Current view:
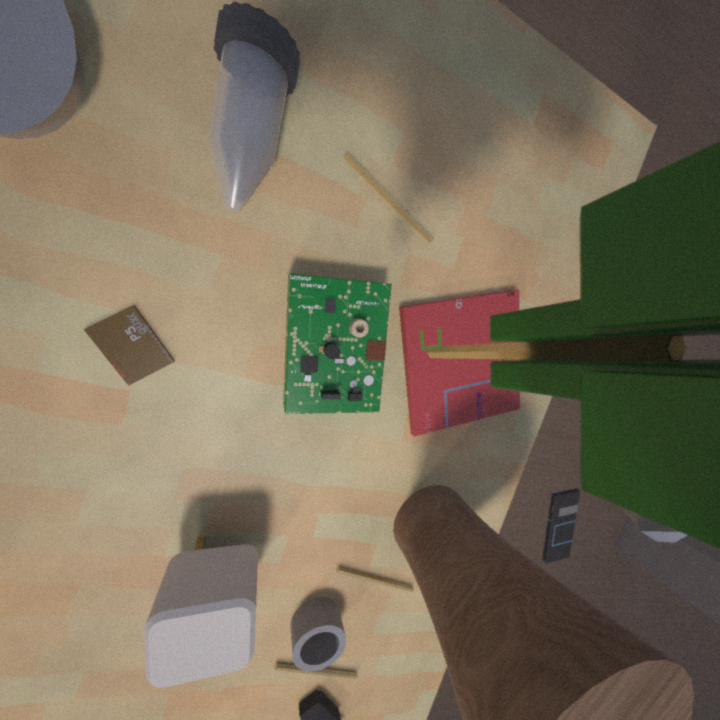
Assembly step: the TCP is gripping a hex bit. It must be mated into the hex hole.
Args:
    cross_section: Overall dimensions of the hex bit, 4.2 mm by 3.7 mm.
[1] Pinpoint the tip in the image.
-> [432, 352]
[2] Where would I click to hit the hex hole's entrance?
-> [360, 328]
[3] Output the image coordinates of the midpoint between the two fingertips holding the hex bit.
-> [531, 350]
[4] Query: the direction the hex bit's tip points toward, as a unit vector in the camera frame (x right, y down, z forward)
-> [-0.28, -0.01, 0.96]
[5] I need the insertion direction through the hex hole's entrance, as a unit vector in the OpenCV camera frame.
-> [-0.27, -0.20, 0.94]
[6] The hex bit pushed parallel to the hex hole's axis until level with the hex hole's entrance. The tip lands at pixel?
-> [374, 331]
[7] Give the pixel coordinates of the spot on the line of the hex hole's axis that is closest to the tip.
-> [412, 347]
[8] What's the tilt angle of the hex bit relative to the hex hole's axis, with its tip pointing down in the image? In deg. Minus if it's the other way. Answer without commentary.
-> 10
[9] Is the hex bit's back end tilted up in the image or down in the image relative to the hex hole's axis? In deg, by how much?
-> 10° up
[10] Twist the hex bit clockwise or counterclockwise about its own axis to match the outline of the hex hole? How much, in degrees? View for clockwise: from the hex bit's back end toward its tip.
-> Can't tell exactly from this view: probably between 15° clockwise and 15° counterclockwise. I'd look again from closer, or from another side.
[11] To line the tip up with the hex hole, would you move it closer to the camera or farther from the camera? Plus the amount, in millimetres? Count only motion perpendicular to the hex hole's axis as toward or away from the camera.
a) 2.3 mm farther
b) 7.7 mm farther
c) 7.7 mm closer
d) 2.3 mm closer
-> c
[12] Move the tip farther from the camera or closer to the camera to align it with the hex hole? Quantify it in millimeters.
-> 7.7 mm closer
